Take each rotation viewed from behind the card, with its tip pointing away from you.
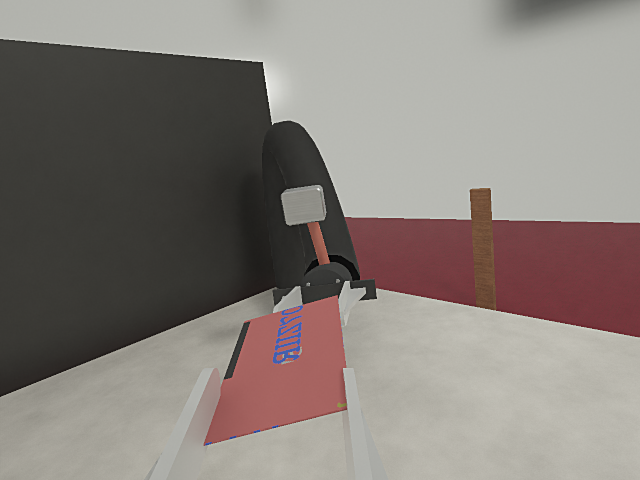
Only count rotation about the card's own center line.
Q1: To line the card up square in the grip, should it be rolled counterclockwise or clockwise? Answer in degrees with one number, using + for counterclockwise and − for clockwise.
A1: -17
